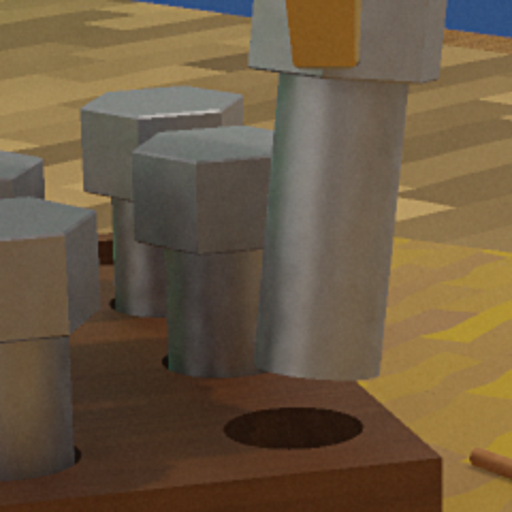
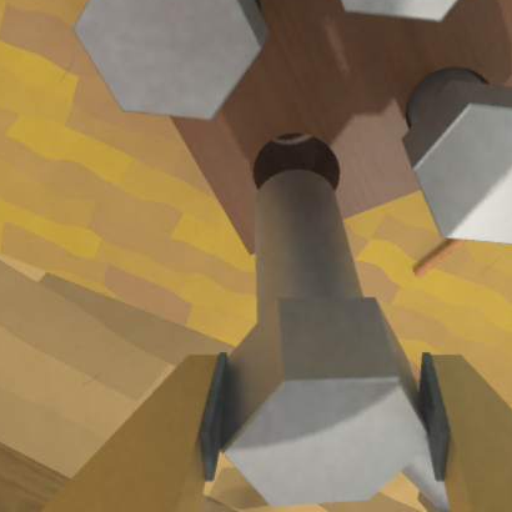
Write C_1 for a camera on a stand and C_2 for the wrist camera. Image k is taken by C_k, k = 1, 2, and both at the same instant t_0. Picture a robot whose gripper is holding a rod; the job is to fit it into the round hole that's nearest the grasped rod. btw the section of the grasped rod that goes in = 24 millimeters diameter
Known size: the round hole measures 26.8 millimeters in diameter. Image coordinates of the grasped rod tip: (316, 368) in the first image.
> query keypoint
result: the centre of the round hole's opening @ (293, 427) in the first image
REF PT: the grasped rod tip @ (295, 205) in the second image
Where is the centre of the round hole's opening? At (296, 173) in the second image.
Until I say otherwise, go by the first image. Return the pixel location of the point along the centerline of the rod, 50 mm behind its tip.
(341, 101)
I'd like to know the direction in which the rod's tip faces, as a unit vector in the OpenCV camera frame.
[-0.07, 0.97, 0.25]
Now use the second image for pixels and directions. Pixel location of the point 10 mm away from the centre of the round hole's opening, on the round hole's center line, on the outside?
(294, 188)
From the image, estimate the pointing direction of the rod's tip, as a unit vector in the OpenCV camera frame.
[-0.13, -0.44, 0.89]
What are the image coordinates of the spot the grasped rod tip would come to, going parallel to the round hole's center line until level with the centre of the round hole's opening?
(297, 187)
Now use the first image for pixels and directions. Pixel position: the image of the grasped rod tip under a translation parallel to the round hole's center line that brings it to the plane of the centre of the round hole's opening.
(317, 428)
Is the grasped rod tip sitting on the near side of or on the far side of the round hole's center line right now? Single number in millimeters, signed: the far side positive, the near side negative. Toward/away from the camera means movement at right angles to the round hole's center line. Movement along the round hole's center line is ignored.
-0.4
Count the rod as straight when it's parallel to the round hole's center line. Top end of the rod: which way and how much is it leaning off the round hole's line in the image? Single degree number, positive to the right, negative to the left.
6°
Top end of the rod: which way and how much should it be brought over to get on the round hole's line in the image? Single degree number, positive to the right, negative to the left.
-6°
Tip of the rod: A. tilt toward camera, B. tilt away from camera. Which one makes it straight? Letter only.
B
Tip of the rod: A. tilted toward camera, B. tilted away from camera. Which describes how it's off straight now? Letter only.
A
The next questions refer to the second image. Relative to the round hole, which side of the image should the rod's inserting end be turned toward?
Right
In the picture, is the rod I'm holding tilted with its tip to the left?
Yes
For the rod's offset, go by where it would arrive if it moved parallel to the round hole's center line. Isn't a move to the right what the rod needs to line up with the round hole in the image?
No
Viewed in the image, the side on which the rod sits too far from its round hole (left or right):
Right
